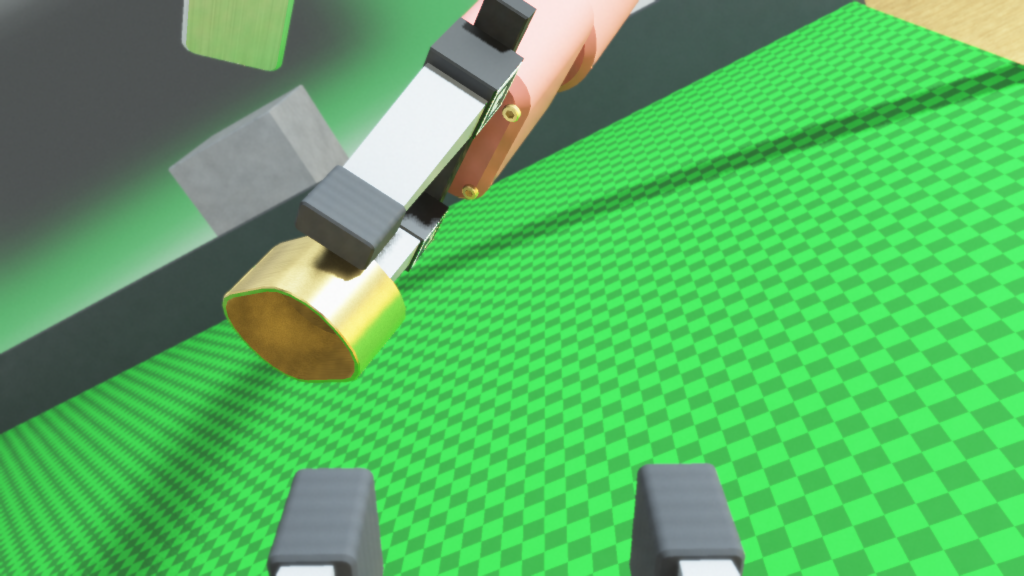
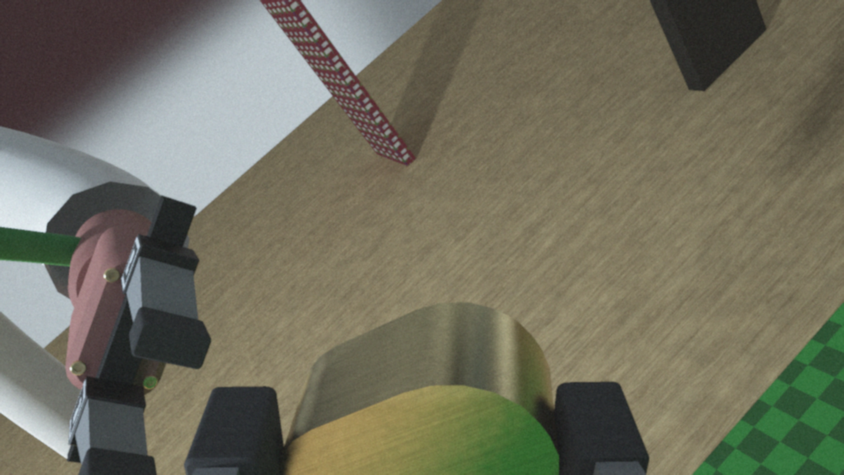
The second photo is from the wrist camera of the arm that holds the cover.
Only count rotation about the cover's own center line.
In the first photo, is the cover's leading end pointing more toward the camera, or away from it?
toward

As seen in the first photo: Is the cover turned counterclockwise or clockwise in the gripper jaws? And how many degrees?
32° clockwise

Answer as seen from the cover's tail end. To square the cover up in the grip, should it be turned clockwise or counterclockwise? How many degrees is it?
32° clockwise
